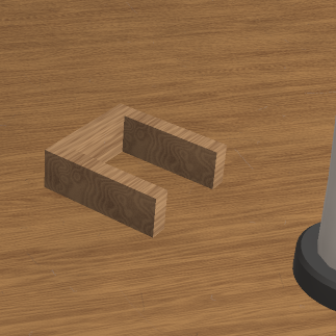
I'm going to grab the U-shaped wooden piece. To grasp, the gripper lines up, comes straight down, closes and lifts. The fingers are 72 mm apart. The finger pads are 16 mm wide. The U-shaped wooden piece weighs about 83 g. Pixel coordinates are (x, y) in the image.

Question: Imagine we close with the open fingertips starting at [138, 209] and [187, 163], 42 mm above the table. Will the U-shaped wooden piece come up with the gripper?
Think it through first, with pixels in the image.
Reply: Way in: clear.
Between the pads: nothing. They close 8 mm short of it.
Answer: No.
